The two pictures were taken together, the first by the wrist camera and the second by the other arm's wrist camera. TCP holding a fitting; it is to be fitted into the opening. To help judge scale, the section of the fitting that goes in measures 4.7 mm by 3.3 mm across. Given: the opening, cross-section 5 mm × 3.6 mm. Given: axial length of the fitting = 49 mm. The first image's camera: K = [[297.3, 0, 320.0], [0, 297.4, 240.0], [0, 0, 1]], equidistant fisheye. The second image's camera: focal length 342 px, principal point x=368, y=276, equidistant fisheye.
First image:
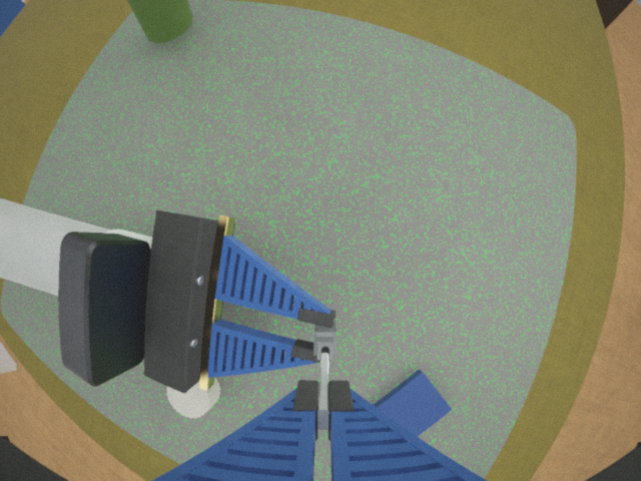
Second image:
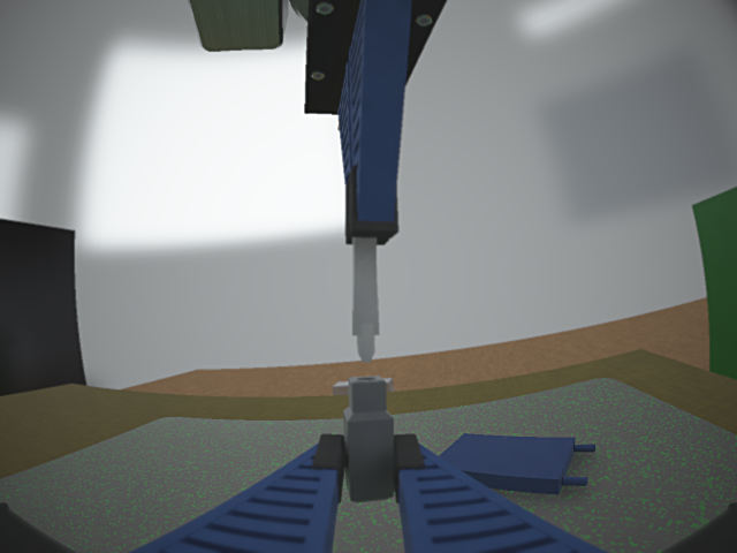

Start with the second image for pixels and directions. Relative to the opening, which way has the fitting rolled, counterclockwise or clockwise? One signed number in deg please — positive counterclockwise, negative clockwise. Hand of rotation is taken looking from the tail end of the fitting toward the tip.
0.0
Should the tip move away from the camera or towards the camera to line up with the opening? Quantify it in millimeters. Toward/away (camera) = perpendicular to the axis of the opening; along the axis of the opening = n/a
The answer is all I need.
0 mm
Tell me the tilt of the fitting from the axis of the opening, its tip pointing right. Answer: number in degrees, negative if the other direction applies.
-0.2
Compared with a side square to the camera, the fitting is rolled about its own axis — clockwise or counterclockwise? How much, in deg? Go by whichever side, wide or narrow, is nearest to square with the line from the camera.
Can't tell exactly from this view: somewhere between 5.0° counterclockwise and 35.0° counterclockwise. A closer look or another angle would help.
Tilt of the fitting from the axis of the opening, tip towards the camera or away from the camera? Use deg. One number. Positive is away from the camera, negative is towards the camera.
0.5
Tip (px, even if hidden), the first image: x=325, y=355
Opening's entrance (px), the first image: x=325, y=351
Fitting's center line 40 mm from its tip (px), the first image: x=323, y=403
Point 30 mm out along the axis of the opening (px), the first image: x=325, y=382
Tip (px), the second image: x=366, y=361
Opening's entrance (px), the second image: x=366, y=378
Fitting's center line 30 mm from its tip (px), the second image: x=364, y=247
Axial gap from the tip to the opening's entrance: 5 mm
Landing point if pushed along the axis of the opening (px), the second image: x=366, y=378
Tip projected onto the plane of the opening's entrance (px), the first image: x=325, y=351
